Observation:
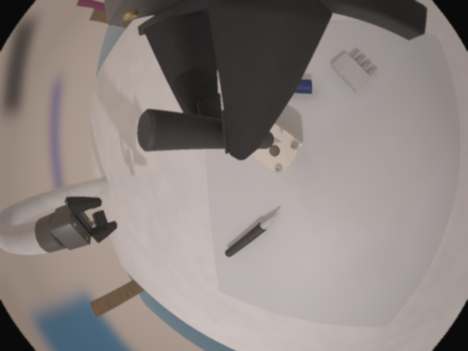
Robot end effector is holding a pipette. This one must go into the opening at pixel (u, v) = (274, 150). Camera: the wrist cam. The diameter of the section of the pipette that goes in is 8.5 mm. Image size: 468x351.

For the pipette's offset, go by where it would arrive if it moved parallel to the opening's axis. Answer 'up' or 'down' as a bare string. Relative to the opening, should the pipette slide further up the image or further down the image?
down
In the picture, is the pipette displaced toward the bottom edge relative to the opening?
No
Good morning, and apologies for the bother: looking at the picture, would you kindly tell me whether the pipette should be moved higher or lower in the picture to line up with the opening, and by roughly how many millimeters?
Lower, by 7.1 mm
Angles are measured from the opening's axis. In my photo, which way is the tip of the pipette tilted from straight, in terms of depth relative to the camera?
Toward the camera
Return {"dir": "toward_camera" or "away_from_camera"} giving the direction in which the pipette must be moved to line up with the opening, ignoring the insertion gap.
{"dir": "away_from_camera"}
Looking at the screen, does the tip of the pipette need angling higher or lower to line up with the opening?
Higher
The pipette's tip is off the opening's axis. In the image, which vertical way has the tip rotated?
Down
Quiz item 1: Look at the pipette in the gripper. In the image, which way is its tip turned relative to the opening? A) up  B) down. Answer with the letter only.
B
